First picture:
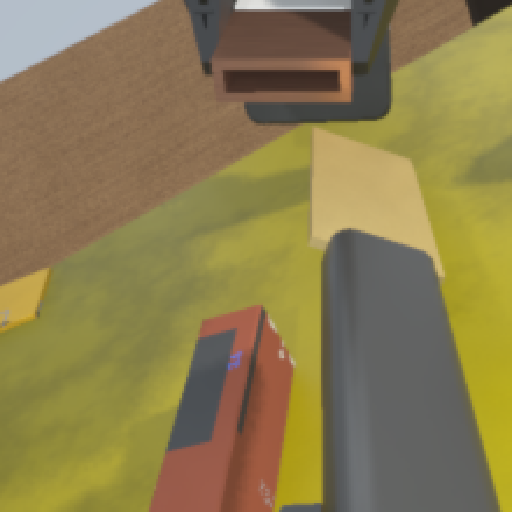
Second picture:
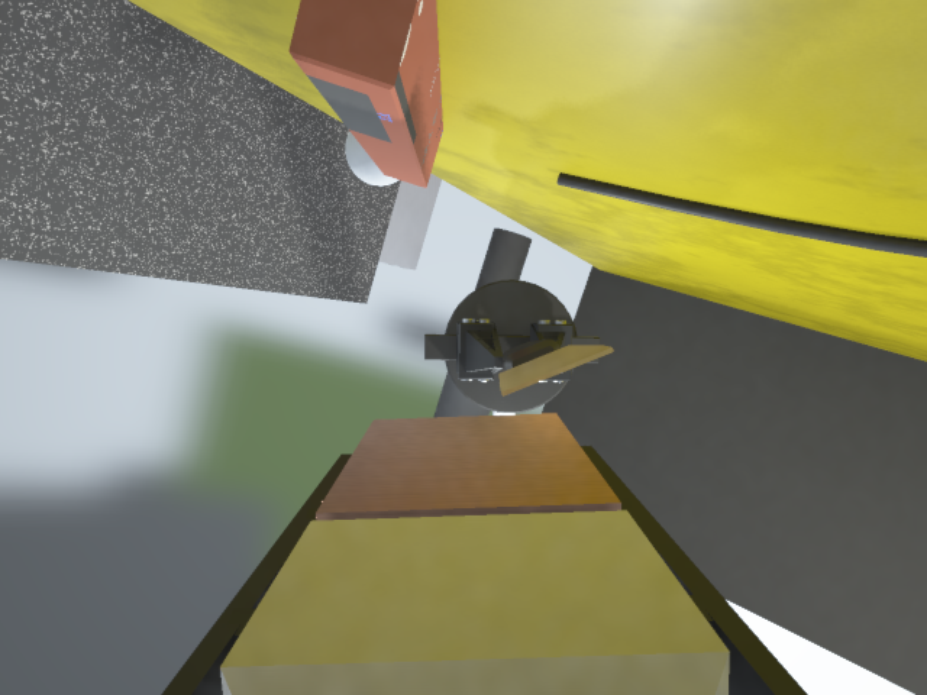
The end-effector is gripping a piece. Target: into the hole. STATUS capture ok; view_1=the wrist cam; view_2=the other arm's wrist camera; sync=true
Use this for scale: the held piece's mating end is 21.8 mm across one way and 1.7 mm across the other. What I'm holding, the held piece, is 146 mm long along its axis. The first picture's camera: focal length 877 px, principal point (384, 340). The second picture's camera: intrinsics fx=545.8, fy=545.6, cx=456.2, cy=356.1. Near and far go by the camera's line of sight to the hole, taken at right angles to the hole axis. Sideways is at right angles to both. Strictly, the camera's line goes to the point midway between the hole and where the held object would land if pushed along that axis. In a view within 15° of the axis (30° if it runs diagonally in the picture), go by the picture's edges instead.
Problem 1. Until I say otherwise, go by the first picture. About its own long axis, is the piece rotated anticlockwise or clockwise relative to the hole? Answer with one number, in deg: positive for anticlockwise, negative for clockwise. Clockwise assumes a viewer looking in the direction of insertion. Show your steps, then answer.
Across its tip, its midline runs from (312, 128) to (409, 161)
Matched to the hole, that would run from (309, 146) to (412, 143)
So it's rolled about 21° clockwise
So: -21

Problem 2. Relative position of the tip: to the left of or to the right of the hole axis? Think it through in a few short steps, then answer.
Tip at (361, 145), hole at (282, 81)
Gap along the axis ≈ 12.4 mm
Pushed straight in, it lands at (362, 121)
Its miss has a component of 85.3 px to the right
Scale that way ≈ 4.58 px/mm
Offset = 85.3 / 4.58 = 18.6 mm
So: right

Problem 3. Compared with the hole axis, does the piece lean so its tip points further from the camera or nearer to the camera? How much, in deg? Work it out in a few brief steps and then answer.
Tip at (361, 145)
50 mm back along its center line: (374, 239)
If it were straight, that would be at (355, 271)
The difference has a component of 33.4 px nearer to the camera
At about 5.24 px/mm, that's 33.4 / 5.24 = 6.4 mm
Its rear end leans asin(6.4 / 50) = 7° that way, so its tip points further from the camera
So: 7° further

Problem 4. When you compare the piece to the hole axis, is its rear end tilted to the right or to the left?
right

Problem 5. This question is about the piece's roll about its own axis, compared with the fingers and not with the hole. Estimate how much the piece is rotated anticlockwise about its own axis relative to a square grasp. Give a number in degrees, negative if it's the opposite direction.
-23

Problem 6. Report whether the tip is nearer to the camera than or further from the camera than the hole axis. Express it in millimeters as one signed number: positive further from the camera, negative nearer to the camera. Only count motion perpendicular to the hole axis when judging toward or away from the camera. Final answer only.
6.1
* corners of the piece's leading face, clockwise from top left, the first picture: (312, 126), (410, 159), (408, 163), (311, 130)
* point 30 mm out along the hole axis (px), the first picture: (267, 138)
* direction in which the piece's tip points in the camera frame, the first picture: [-0.07, -0.50, 0.86]
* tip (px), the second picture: (557, 372)
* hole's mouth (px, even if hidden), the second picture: (465, 444)
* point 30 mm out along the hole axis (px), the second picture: (464, 403)
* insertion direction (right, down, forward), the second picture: [-0.01, 0.14, -0.99]
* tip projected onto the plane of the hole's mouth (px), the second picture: (570, 384)
